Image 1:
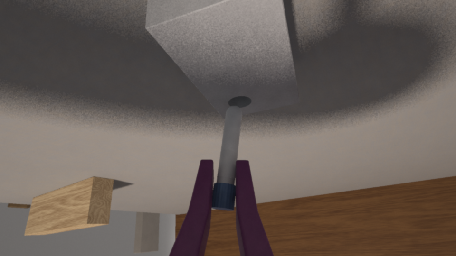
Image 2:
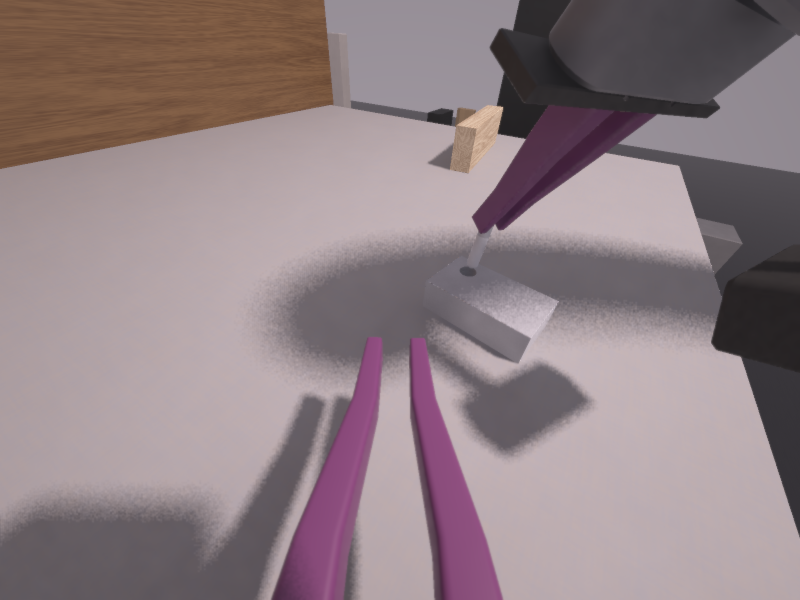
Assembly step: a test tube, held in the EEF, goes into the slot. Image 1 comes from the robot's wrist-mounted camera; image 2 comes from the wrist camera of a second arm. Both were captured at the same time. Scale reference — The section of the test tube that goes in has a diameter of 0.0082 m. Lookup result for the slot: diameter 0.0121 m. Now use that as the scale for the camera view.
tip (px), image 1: (234, 106)
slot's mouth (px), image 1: (239, 102)
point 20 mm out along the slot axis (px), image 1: (243, 138)
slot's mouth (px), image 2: (468, 271)
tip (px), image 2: (470, 267)
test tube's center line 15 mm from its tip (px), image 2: (478, 248)
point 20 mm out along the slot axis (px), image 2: (473, 247)
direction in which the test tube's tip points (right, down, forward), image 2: [-0.20, 0.79, 0.57]
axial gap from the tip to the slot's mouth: 2 mm
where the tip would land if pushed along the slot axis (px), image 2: (470, 269)
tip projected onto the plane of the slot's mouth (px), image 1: (234, 103)
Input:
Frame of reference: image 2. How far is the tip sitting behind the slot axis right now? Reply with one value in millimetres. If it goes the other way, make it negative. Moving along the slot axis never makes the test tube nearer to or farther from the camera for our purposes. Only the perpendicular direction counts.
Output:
3
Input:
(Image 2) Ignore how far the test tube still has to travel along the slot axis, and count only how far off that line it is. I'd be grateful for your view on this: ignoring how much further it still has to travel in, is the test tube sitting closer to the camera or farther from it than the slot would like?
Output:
farther
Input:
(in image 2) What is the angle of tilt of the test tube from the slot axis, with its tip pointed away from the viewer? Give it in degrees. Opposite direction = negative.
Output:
-8
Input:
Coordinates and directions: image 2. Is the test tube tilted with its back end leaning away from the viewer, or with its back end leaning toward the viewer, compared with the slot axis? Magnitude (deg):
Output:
8 deg away
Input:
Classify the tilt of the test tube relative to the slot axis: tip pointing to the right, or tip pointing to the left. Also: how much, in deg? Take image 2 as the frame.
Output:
7 deg left
